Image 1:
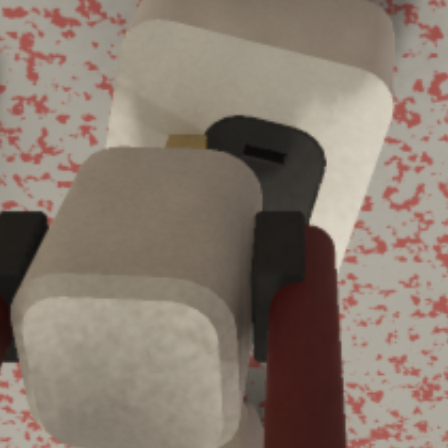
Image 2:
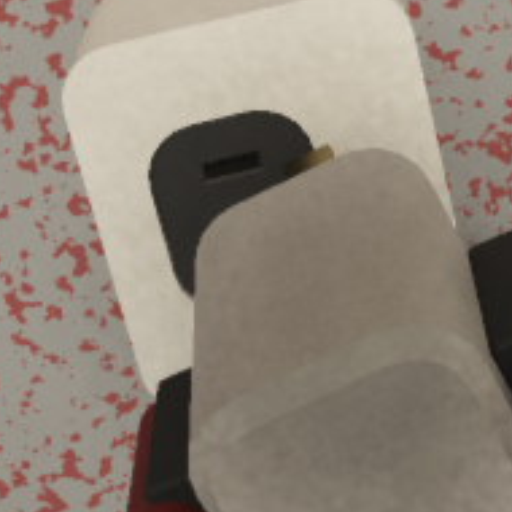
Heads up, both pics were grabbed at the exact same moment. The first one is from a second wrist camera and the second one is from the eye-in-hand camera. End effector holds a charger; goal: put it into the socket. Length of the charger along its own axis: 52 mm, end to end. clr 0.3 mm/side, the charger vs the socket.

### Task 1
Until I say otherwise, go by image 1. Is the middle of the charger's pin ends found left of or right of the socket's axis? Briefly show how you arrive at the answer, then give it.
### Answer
Leading end at (191, 170), socket at (256, 185)
Gap along the axis ≈ 0.7 mm
Pushed straight in, it lands at (192, 168)
Its miss has a component of 66.2 px left
Scale that way ≈ 5.89 px/mm
Offset = 66.2 / 5.89 = 11.2 mm
=> left
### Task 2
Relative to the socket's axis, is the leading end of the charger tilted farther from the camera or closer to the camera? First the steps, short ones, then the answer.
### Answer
Leading end at (191, 170)
50 mm back along its center line: (128, 369)
If it were straight, that would be at (126, 390)
The difference has a component of 20.3 px closer to the camera
At about 5.26 px/mm, that's 20.3 / 5.26 = 3.9 mm
Its rear end leans asin(3.9 / 50) = 4° that way, so its leading end points farther from the camera
=> farther
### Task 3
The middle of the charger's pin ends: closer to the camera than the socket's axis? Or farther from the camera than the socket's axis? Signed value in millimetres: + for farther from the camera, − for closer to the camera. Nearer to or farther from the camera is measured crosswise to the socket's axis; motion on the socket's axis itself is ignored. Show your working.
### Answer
Image 1: leading end at (191, 170), socket at (256, 185)
Image 2: leading end at (330, 196), socket at (243, 212)
Let g be the gap along the axis, d the offset away from image 1's camera, and s the offset to the right in image 1
s ≈ -11.2 mm
In image 1 it looks -0.3 mm out along the axis: 0.59 g + 0.81 d + 0.05 s = -0.3
In image 2 it looks -1.9 mm out along the axis: 0.45 g - 0.87 d + 0.21 s = -1.9
Solving: g = 0.7 mm, d = -0.2 mm
=> -0.2
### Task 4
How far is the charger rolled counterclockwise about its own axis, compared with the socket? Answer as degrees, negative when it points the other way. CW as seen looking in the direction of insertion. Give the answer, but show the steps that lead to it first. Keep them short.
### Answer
Across its leading end, its midline runs from (173, 169) to (209, 171)
Matched to the socket, that would run from (173, 166) to (209, 174)
So it's rolled about 14° counterclockwise
=> 14
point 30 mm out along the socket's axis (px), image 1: (232, 303)
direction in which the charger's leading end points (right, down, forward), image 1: [0.07, -0.54, 0.84]
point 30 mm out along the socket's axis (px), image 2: (241, 346)
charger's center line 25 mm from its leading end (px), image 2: (349, 316)
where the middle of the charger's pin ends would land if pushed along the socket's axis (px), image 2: (329, 194)
